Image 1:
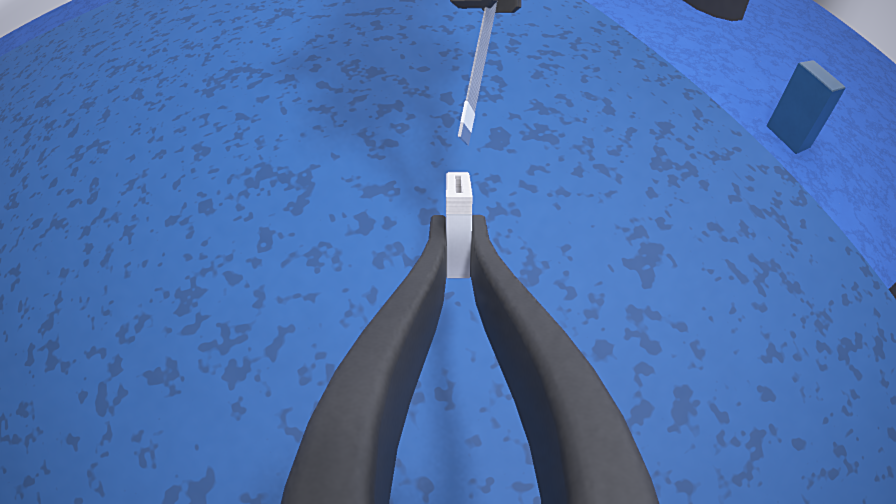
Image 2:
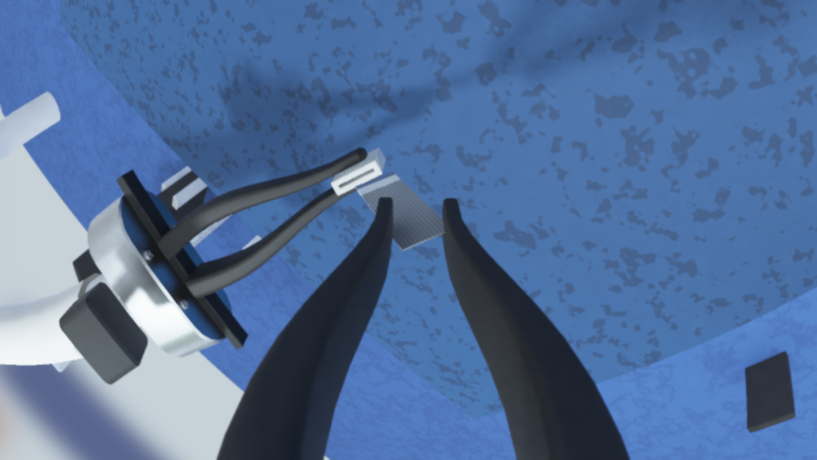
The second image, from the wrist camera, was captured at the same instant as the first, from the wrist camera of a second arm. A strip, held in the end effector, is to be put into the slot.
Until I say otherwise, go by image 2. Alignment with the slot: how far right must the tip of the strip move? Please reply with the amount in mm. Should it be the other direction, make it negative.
-7
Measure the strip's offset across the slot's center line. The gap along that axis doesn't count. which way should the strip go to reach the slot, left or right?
left
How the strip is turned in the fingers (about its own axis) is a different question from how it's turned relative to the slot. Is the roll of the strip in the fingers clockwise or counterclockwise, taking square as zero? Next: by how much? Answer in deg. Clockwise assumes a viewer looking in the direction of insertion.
Counterclockwise, 15.7 degrees
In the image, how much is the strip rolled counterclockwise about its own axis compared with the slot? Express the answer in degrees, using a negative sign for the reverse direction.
-11.6
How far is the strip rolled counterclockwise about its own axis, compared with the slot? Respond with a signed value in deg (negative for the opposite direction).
-11.6
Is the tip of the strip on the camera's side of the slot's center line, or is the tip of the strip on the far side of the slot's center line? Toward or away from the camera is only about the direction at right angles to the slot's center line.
Camera's side
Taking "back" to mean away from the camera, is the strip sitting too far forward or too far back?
too far forward
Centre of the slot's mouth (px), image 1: [458, 182]
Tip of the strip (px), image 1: [463, 141]
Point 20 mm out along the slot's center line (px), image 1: [458, 110]
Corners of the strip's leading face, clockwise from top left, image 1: [457, 136], [460, 136], [468, 145], [466, 145]
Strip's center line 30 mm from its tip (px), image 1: [483, 44]
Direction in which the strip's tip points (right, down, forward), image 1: [-0.20, 0.98, 0.10]
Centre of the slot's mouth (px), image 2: [356, 178]
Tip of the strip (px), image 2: [374, 179]
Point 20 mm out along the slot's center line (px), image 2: [350, 194]
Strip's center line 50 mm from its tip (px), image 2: [419, 231]
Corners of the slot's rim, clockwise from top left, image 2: [338, 185], [372, 168], [374, 171], [339, 188]
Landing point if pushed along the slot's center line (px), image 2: [375, 172]
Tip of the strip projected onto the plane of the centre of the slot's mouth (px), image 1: [463, 174]
